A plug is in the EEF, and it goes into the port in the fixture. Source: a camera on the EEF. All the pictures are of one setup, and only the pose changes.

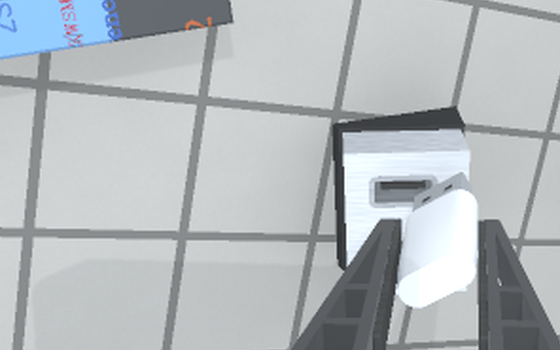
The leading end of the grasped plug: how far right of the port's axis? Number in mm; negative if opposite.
8.3
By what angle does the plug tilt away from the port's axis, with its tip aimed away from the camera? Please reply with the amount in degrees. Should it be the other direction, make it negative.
2
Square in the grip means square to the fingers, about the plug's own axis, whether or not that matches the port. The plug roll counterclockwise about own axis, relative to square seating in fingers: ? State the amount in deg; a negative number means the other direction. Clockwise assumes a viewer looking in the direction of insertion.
30
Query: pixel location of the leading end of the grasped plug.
(443, 192)
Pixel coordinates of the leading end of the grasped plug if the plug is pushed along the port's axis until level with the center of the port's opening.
(442, 190)
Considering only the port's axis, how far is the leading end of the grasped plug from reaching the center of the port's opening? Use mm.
1.0 mm

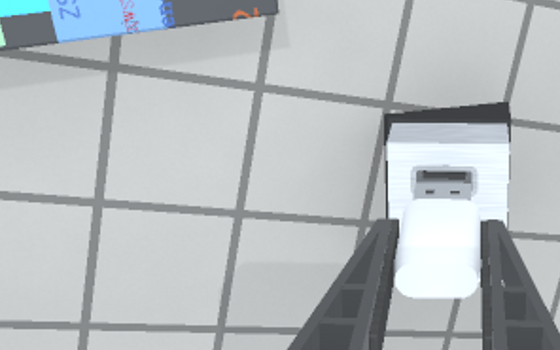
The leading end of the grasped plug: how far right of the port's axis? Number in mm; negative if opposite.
0.0
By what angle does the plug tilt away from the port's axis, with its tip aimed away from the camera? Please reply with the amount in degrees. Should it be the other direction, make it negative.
0
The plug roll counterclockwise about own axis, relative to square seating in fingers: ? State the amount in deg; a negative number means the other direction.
0
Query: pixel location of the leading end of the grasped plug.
(443, 192)
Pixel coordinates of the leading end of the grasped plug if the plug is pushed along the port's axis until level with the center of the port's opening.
(444, 181)
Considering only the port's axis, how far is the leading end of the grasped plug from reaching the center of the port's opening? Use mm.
6.3 mm

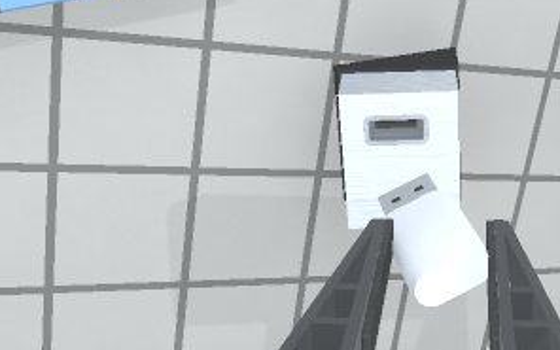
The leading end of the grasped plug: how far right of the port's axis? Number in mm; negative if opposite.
2.2
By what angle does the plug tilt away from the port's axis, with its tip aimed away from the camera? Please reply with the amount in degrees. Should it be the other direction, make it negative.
5
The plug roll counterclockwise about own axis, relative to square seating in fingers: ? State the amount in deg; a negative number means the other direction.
24
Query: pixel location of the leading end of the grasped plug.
(406, 193)
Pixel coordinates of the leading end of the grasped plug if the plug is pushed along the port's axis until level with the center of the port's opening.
(405, 161)
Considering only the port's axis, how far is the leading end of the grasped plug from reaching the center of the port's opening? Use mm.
16.2 mm

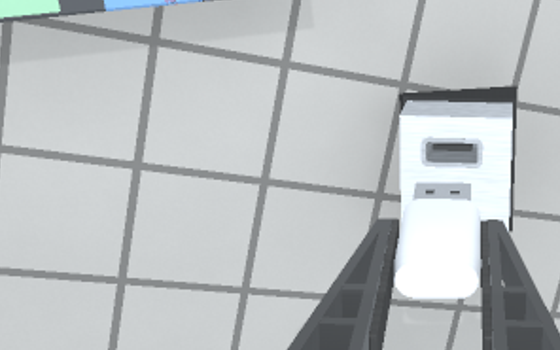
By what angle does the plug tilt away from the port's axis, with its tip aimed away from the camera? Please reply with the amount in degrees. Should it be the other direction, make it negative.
-1
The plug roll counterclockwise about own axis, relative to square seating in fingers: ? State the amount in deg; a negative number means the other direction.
0
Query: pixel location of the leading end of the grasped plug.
(443, 192)
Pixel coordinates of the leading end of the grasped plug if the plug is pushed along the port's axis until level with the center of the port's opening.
(451, 158)
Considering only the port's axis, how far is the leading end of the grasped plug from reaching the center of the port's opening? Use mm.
23.5 mm

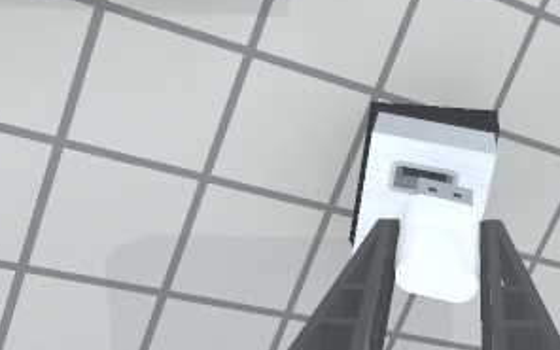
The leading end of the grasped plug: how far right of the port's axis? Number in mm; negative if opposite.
4.6
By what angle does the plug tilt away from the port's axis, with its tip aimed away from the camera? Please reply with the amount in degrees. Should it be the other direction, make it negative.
0
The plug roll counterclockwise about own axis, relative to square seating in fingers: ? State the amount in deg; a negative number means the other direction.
-14
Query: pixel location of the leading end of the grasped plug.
(443, 192)
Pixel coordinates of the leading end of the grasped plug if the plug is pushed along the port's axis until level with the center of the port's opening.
(443, 189)
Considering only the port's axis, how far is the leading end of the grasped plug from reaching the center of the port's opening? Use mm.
1.5 mm

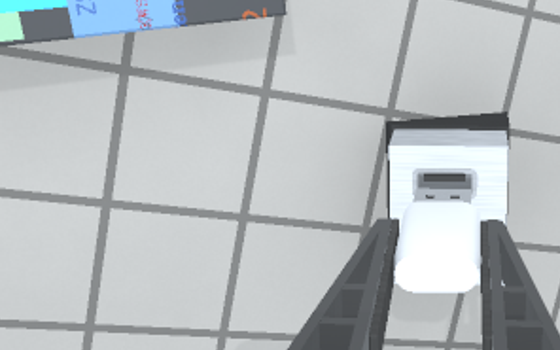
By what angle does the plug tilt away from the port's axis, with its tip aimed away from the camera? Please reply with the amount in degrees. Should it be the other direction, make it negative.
0
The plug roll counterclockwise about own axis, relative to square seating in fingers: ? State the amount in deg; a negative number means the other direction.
0
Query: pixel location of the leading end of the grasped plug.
(443, 198)
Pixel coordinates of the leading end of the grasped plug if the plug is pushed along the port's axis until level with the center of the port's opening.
(444, 183)
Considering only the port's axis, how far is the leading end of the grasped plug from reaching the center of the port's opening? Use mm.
10.5 mm

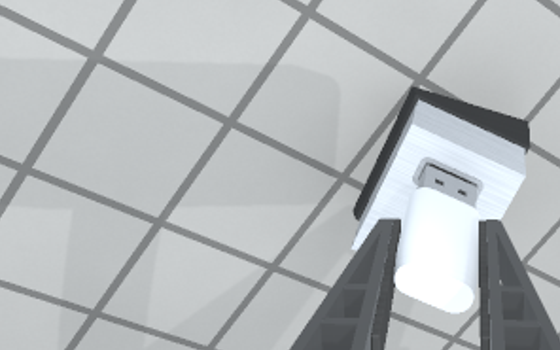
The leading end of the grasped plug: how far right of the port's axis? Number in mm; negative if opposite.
0.1
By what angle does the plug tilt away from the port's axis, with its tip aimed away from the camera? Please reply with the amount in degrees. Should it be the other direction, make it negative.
0
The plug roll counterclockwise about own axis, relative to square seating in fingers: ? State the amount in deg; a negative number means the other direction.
-25
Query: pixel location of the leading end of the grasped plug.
(448, 184)
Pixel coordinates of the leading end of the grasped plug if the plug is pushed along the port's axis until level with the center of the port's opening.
(448, 181)
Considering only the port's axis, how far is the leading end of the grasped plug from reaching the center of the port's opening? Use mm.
1.3 mm
